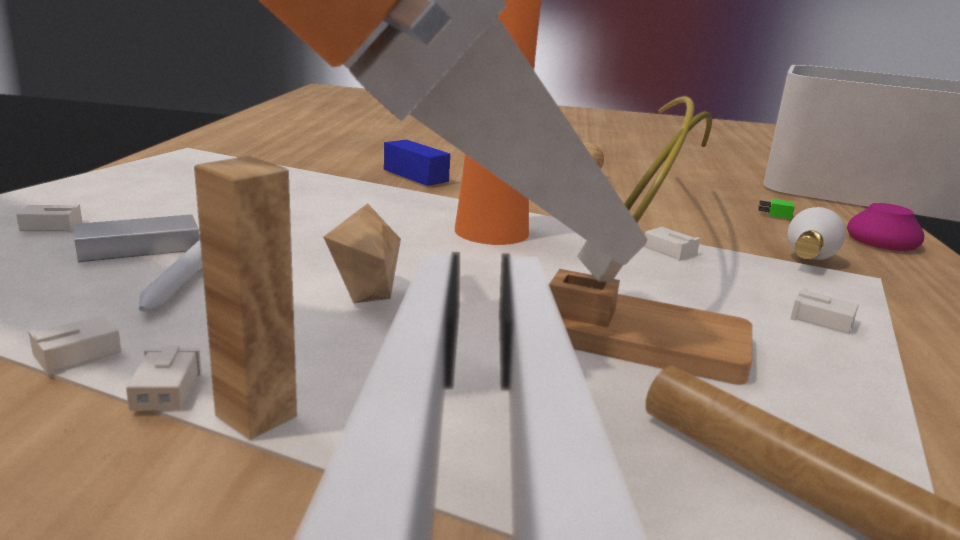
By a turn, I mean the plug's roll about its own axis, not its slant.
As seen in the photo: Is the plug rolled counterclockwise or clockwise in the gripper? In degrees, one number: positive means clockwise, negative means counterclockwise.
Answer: -20

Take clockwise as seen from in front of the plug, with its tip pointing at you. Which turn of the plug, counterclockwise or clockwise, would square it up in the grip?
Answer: counterclockwise
